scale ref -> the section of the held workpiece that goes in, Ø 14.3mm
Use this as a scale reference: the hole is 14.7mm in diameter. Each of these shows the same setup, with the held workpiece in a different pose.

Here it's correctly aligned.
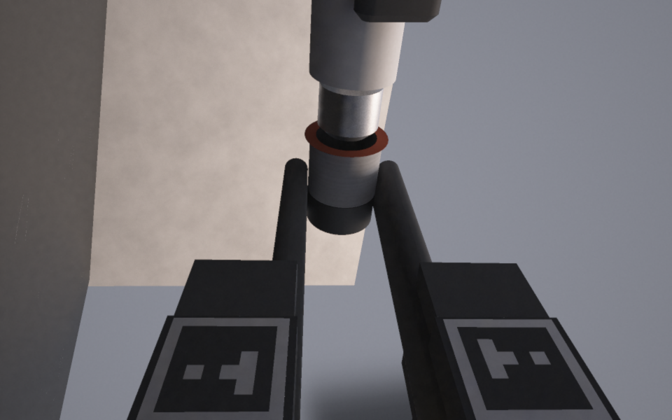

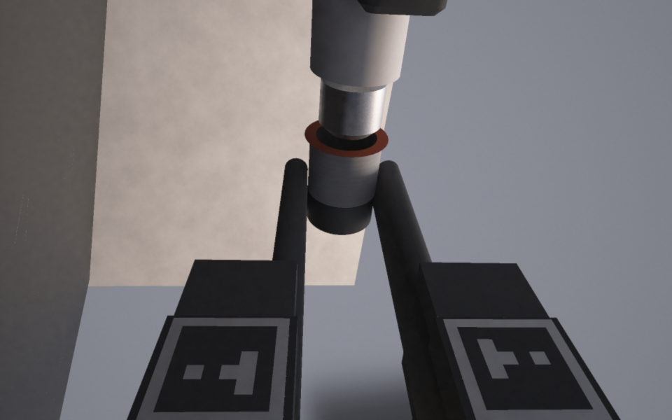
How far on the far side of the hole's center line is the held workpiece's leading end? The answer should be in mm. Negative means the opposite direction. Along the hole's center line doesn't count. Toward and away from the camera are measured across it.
-2.8
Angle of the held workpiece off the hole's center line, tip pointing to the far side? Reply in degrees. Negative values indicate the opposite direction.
0
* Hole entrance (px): (346, 135)
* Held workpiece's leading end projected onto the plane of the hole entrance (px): (347, 141)
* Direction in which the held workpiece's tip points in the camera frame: [-0.07, 0.79, 0.61]
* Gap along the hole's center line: 3.1 mm

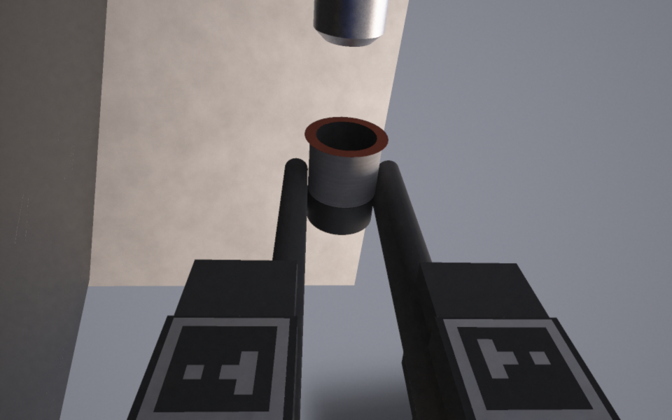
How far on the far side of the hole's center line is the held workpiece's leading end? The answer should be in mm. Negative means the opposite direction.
-3.0
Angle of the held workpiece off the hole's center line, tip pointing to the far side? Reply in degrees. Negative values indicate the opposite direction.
0
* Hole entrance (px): (346, 135)
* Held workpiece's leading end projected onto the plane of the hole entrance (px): (339, 140)
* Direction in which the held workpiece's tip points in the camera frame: [-0.07, 0.79, 0.61]
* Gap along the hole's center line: 23.2 mm

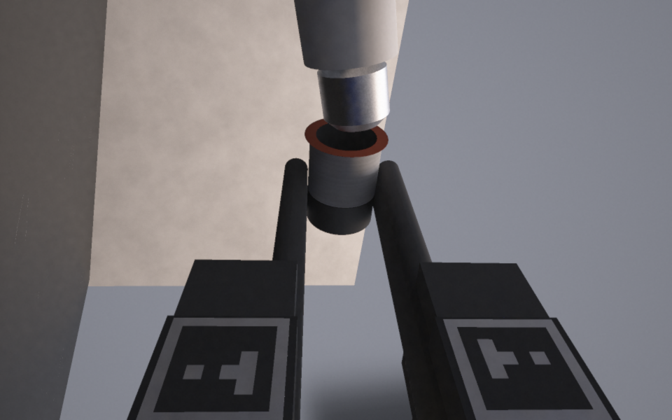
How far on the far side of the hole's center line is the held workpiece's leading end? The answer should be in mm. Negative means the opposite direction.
-6.5
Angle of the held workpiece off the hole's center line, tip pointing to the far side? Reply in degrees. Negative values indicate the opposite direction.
-5
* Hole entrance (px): (346, 135)
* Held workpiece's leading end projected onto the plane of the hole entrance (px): (354, 150)
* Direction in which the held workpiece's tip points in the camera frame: [0.12, 0.85, 0.51]
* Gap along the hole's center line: 6.7 mm

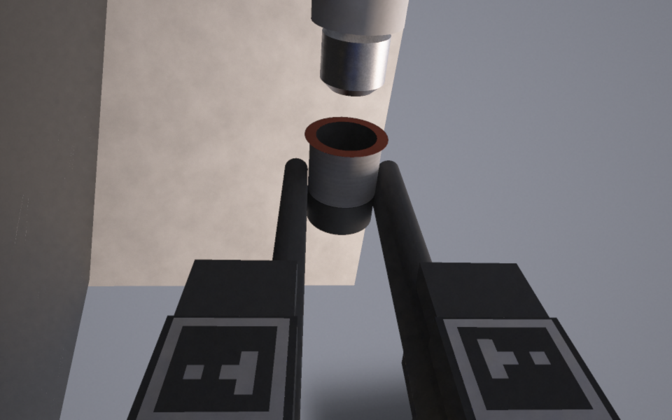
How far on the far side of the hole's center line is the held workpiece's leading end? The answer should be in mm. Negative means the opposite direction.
0.0
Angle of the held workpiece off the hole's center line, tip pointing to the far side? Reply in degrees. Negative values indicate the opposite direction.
0
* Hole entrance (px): (346, 135)
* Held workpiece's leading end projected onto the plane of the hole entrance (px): (346, 135)
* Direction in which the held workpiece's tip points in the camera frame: [-0.07, 0.79, 0.61]
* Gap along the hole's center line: 12.0 mm
